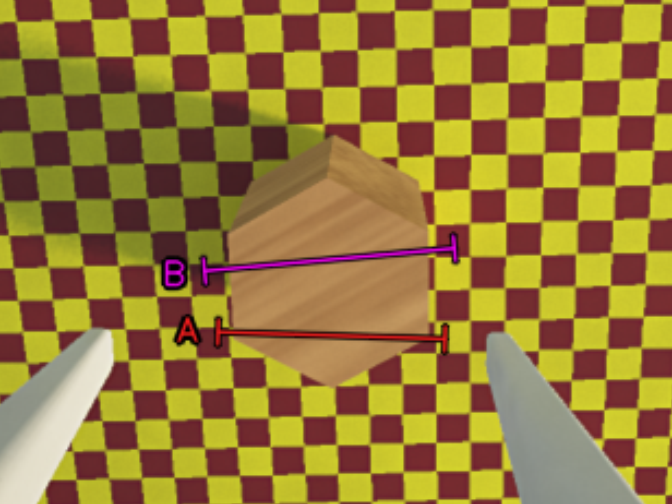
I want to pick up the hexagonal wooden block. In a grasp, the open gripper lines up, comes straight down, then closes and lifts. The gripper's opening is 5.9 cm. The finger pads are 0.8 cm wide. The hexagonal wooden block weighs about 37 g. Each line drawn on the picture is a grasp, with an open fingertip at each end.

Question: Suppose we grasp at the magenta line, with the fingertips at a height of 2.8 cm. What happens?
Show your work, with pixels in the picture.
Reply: Open fingertips: [204, 271] and [454, 248]
Way in: clear.
The fingers overlap it by 0.8 cm from their tips.
Width at the pads: 4.4 cm
Once gripped, the pads press on it about 5° from head-on.
Weight: about 37 g
Center of mass: [333, 254], 0.3 cm horizontally from the middle of where it's gripped
The pads can hold that.
Answer: It's held firmly, and lifts cleanly.
